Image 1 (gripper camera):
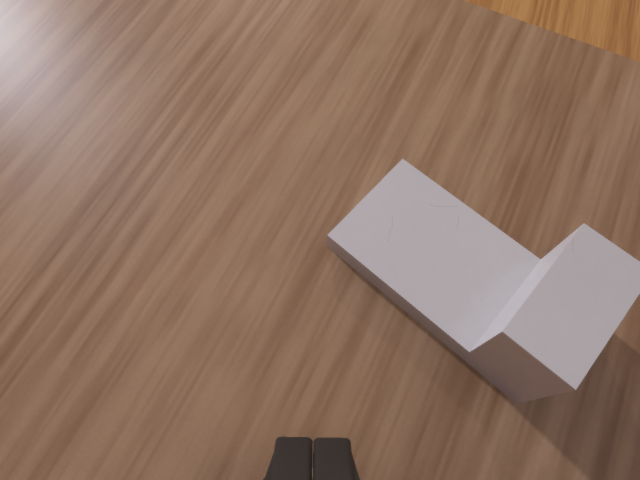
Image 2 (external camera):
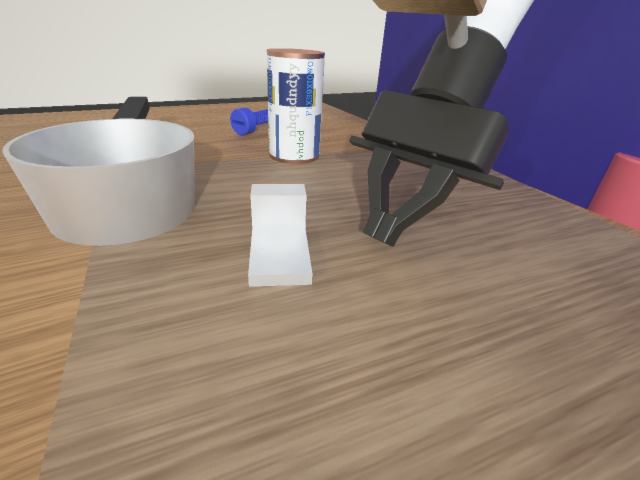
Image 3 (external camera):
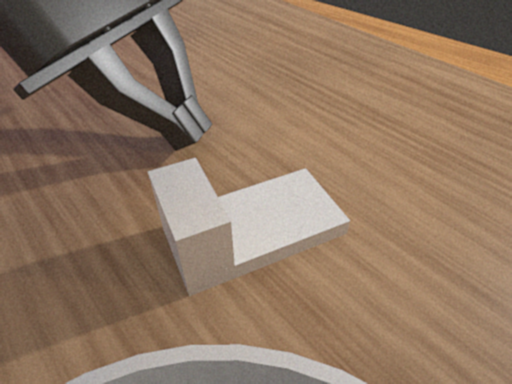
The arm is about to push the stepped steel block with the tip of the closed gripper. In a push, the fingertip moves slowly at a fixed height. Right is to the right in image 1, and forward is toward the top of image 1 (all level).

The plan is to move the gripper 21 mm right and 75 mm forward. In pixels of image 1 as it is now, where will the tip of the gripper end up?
(373, 233)

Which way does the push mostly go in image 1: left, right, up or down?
up

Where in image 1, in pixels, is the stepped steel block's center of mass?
(496, 289)

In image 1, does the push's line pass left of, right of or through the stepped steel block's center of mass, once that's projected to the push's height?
Left of it

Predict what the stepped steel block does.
It slides, and turns clockwise by about 25° (seen from above).

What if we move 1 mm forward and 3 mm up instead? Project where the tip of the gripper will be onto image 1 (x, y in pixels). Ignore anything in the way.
(312, 465)
